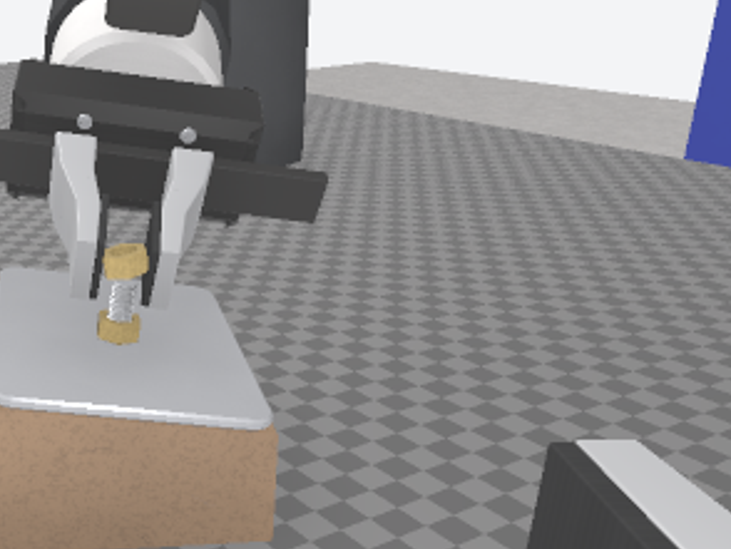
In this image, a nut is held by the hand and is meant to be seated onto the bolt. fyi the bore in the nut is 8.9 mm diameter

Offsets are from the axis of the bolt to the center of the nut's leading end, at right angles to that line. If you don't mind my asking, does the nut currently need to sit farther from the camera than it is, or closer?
farther
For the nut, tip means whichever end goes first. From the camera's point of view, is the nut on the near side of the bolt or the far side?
The near side.
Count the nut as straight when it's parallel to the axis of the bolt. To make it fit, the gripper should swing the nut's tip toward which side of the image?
Left
